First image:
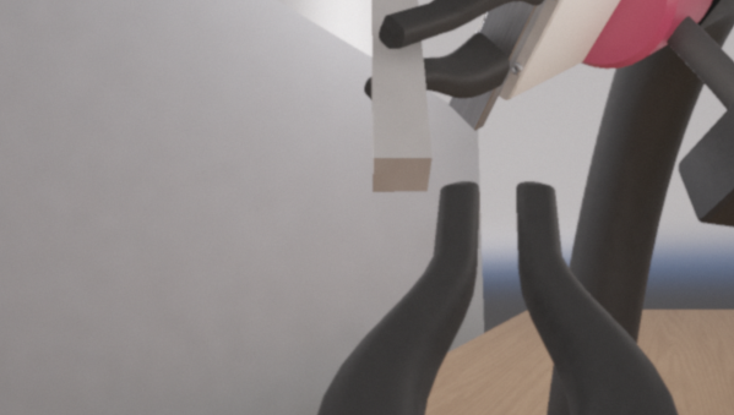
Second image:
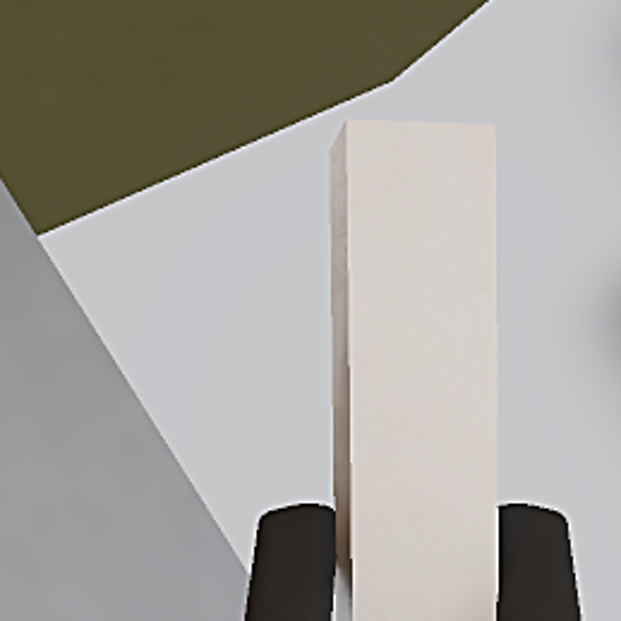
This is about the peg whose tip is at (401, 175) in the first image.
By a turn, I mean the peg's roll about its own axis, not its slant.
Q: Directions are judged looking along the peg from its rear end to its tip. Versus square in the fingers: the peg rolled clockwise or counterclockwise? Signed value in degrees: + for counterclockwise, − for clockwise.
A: -11
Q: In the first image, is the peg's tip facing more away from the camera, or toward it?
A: toward
